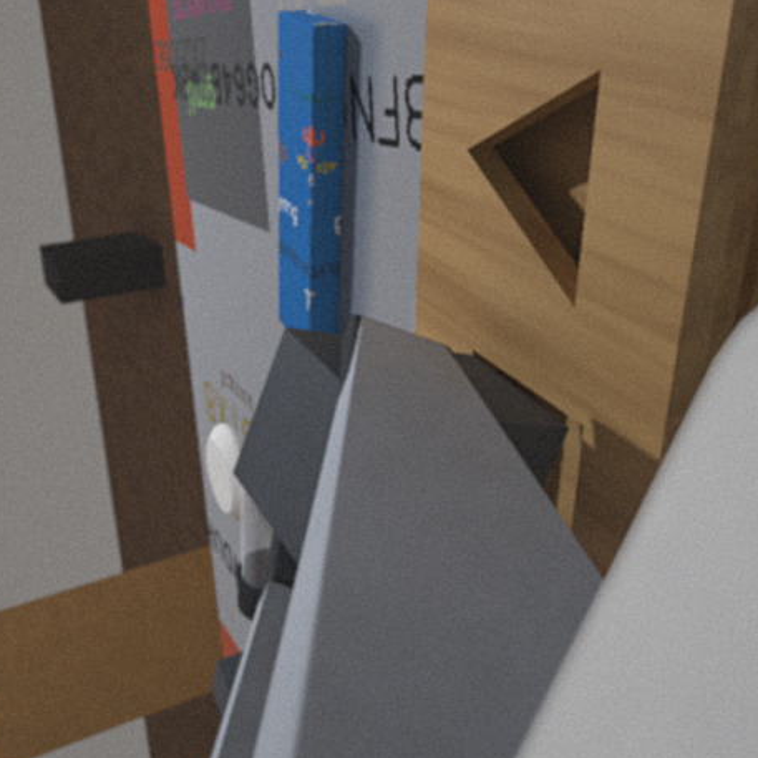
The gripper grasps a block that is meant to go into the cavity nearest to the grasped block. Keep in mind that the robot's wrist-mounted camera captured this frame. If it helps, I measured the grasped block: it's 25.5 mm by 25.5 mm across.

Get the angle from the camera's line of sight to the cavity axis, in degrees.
57°
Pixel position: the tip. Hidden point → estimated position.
(488, 456)
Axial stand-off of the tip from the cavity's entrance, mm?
5.1 mm
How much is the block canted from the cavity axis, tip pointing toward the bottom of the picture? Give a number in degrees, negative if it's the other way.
+14
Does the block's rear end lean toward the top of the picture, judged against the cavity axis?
Yes
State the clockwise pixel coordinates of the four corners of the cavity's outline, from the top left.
(473, 349), (583, 425), (564, 580), (464, 488)
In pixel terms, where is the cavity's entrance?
(517, 460)
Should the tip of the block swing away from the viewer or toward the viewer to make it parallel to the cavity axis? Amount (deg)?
Toward, 16°
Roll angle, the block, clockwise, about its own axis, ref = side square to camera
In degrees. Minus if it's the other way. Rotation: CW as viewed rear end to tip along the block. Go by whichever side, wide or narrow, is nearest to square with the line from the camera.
+29
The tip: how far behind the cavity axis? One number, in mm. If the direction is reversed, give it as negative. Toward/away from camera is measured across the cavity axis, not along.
+0.1
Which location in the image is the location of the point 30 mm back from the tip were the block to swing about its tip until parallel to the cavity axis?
(326, 505)
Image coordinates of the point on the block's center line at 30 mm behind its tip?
(343, 447)
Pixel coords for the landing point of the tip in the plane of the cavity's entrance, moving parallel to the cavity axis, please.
(513, 448)
